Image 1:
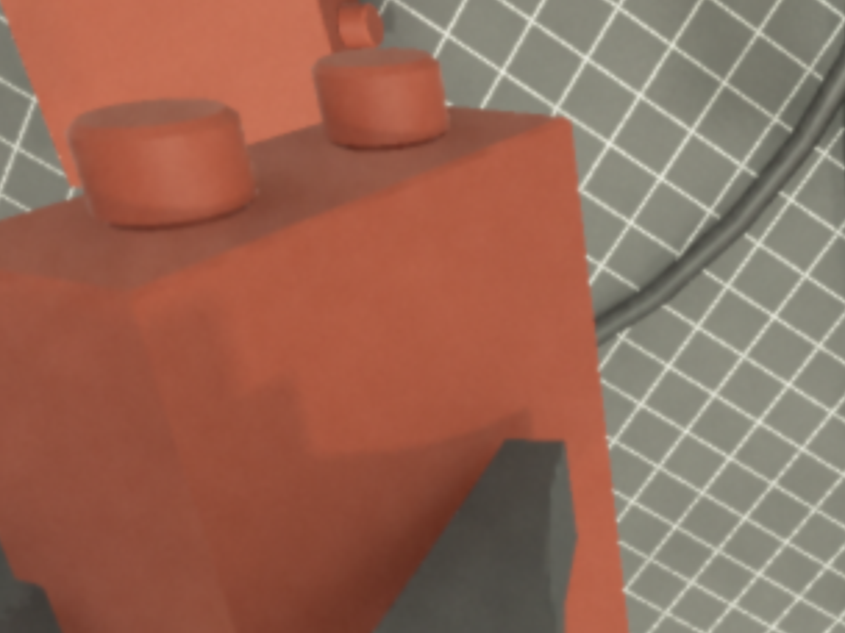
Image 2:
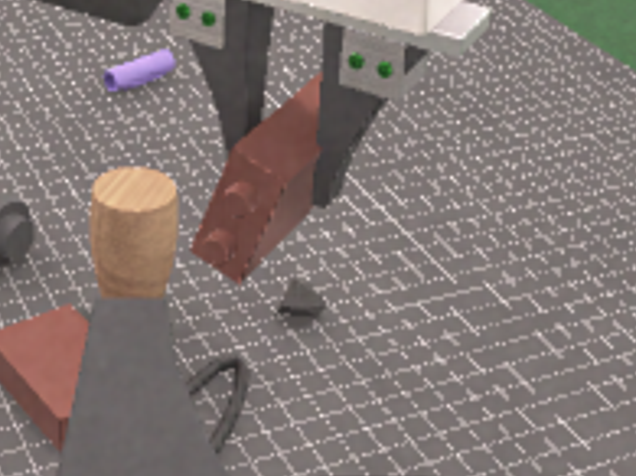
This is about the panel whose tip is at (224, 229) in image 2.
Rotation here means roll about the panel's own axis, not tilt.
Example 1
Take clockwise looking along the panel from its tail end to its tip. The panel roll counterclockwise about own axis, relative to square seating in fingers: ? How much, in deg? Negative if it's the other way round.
17.3
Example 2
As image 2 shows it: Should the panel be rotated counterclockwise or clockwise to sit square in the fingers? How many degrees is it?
counterclockwise, 17.3°
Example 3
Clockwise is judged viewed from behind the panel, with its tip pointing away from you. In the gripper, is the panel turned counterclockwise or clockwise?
counterclockwise
